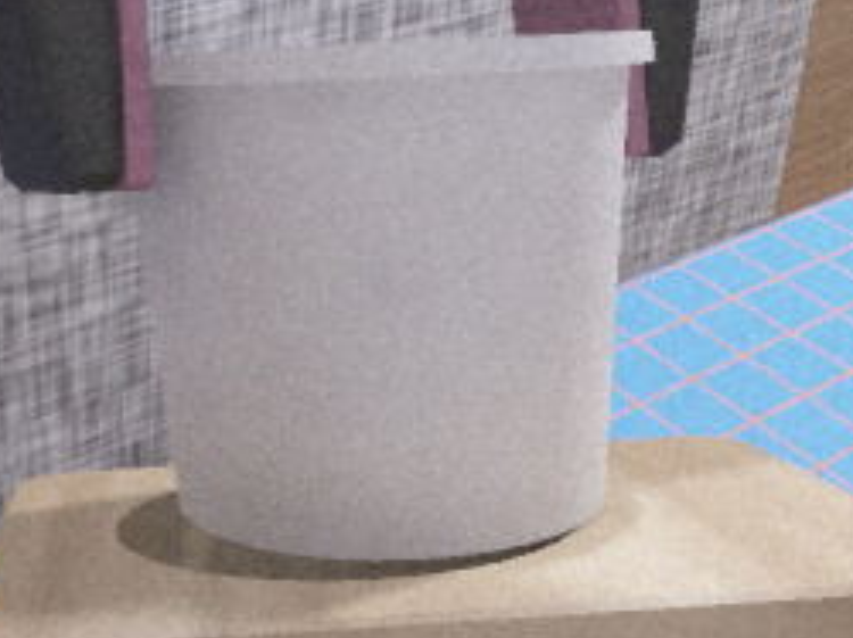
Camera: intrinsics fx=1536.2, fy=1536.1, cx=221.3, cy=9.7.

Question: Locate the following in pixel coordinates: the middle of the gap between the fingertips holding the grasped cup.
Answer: (363, 173)
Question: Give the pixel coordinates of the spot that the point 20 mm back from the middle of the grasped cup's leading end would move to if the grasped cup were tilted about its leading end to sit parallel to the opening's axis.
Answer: (371, 195)
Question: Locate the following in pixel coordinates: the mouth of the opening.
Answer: (346, 515)
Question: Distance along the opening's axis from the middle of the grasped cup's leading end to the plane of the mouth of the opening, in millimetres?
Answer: 1 mm
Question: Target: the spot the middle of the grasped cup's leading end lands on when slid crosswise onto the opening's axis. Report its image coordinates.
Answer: (345, 499)
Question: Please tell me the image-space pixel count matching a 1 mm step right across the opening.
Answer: 15.0
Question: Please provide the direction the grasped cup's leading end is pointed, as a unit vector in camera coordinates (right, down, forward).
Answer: [0.05, 1.00, -0.02]
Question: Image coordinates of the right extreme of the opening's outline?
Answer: (579, 507)
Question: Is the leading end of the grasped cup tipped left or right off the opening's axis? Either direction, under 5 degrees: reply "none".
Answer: none
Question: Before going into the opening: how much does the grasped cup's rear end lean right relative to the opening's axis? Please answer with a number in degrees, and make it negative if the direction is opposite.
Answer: 1
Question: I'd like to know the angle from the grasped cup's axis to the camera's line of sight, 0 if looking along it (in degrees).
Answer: 74 degrees
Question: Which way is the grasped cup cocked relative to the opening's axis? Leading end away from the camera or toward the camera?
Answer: away
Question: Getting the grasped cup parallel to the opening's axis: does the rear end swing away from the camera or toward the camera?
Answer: away
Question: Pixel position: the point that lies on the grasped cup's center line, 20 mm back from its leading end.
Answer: (374, 196)
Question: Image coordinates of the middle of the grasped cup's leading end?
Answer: (388, 489)
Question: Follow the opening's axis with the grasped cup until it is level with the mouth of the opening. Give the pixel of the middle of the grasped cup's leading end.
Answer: (389, 505)
